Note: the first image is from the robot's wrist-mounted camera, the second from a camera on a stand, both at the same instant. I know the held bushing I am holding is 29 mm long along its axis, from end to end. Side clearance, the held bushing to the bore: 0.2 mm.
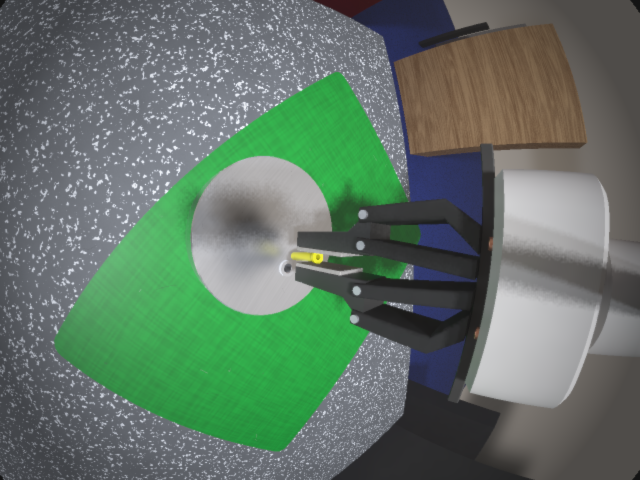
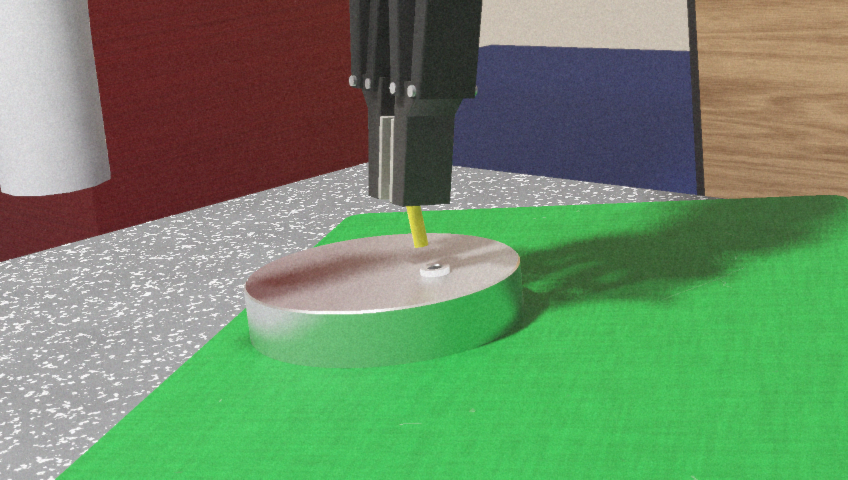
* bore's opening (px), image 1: x=288, y=268
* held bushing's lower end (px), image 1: x=294, y=255
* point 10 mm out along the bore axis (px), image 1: x=295, y=270
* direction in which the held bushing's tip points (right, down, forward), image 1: [-0.59, 0.02, 0.81]
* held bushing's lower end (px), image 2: x=421, y=245
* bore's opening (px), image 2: x=434, y=266
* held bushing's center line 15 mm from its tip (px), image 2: x=414, y=211
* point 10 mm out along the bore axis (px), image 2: x=432, y=243
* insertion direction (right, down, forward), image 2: [0.10, 0.96, 0.25]
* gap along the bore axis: 7.2 mm
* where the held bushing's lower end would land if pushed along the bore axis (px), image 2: x=423, y=261
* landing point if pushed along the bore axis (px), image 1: x=289, y=254
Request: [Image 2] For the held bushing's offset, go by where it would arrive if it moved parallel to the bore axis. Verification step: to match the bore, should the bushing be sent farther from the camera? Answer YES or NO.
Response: NO
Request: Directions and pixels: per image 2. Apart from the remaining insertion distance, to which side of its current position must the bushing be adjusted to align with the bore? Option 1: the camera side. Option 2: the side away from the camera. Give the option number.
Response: 1
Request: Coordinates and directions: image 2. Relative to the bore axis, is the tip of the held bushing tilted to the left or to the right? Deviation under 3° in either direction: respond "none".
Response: right
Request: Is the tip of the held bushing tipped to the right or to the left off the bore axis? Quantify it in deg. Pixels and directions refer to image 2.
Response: right, 6°
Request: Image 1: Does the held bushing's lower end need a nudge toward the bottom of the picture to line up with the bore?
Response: yes
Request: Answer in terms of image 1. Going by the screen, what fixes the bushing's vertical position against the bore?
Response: Bring it lower
